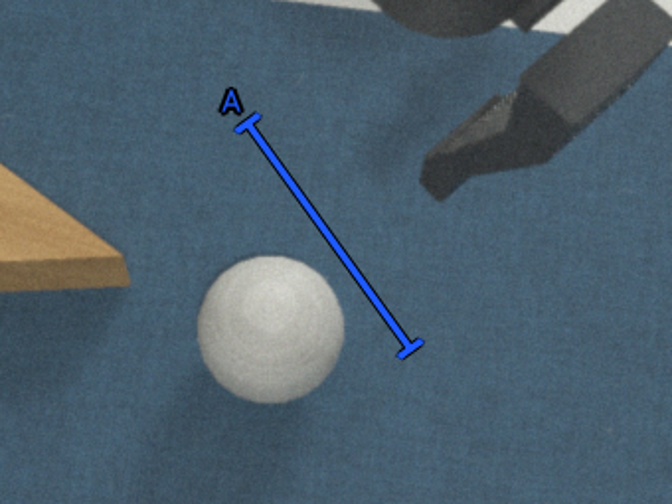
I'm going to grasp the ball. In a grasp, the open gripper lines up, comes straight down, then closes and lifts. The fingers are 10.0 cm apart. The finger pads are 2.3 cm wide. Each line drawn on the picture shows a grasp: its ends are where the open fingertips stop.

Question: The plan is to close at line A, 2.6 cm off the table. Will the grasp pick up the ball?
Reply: No.
